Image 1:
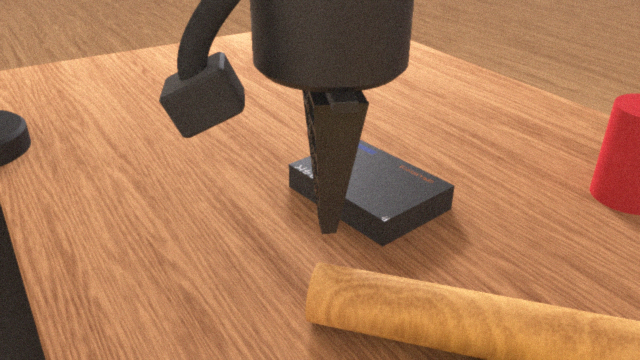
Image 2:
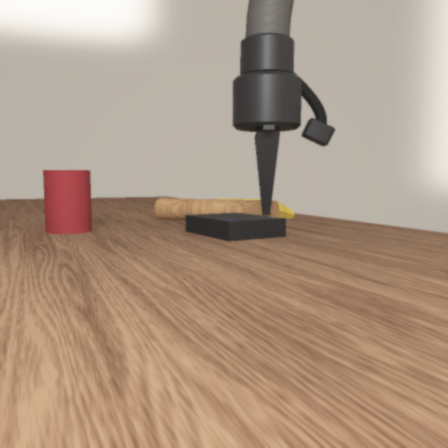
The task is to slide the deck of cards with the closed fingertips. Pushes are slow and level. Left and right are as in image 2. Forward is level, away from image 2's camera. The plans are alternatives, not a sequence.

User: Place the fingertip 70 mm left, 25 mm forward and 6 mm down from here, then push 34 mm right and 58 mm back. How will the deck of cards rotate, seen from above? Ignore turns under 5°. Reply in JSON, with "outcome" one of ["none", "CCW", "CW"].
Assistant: {"outcome": "CW"}

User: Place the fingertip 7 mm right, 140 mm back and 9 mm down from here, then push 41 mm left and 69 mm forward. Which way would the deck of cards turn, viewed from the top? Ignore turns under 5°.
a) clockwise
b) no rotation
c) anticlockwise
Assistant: b

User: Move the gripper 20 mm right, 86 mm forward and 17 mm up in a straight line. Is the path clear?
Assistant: No
